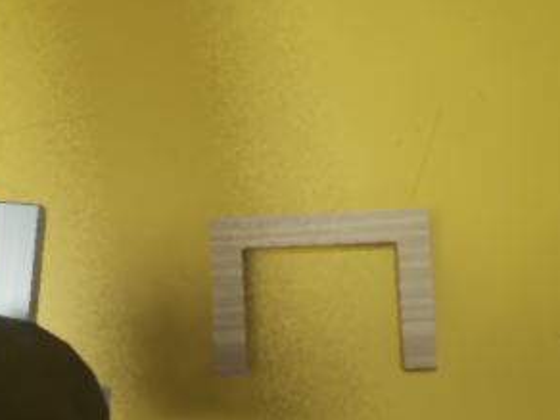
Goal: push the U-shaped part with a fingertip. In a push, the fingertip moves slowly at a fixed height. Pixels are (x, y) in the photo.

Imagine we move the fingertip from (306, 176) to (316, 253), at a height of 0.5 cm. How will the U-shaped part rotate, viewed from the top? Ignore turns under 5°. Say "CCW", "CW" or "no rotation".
no rotation
